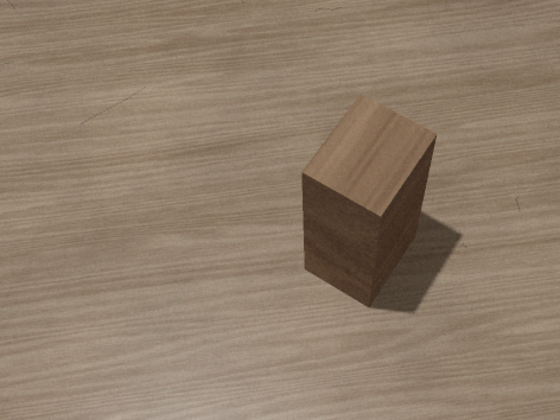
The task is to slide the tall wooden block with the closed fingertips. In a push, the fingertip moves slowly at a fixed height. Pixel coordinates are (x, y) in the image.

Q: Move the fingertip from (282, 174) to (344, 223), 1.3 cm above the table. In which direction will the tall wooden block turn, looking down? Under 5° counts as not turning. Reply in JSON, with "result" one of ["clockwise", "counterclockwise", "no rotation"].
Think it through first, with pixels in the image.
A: In the image, it goes mostly right.
The center of mass is at (365, 207). Projected to the push's height, it's at (362, 239).
The push's line passes through the center of mass.
Pushing right, through the center of mass, slides it with almost no turn.
Answer: {"result": "no rotation"}
